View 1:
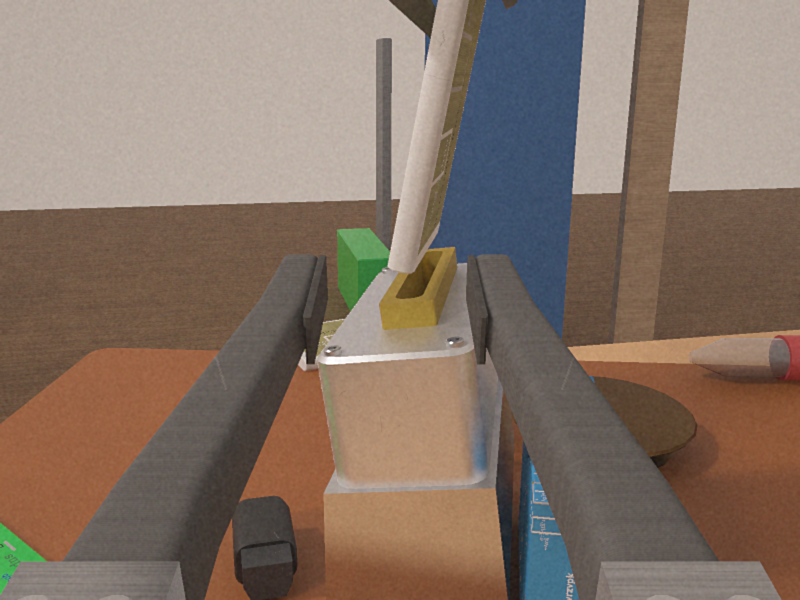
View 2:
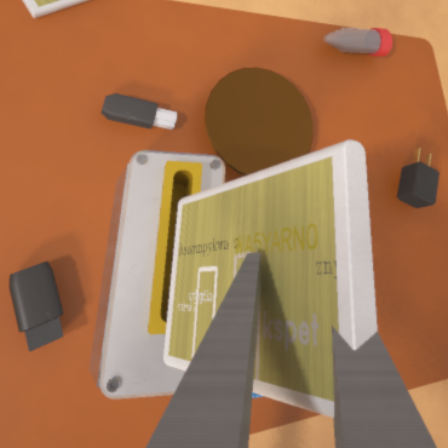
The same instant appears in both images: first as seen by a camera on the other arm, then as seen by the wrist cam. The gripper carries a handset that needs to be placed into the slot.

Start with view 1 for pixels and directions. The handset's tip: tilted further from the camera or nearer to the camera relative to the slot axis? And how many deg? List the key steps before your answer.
If it were straight, the handset would be seen about 78° from end-on
It's seen about 76° from end-on
Its tail end leans 78 - 76 = 2° nearer to the camera, so its tip points further from the camera
Final answer: Further, 2°
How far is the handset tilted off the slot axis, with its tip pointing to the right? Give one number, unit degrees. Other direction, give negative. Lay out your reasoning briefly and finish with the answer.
Tip at [415, 248]
50 mm back along its center line: [445, 99]
If it were straight, that would be at [395, 97]
The difference has a component of 48.3 px to the right
At about 3.12 px/mm, that's 48.3 / 3.12 = 15.5 mm
Its tail end leans asin(15.5 / 50) = 18° that way, so its tip points to the left
Final answer: -18
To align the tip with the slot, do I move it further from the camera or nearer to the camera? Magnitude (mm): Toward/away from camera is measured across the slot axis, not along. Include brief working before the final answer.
Tip at [415, 248], slot at [421, 272]
Gap along the axis ≈ 12.1 mm
Pushed straight in, it lands at [419, 282]
Its miss has a component of 10.3 px nearer to the camera
Scale that way ≈ 0.7 px/mm
Offset = 10.3 / 0.7 = 14.7 mm
Final answer: Further, 14.7 mm
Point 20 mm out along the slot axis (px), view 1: [414, 217]
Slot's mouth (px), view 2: [177, 241]
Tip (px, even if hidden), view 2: [180, 275]
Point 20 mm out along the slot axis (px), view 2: [181, 237]
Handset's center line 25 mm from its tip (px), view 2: [206, 274]
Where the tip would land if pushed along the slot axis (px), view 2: [177, 276]
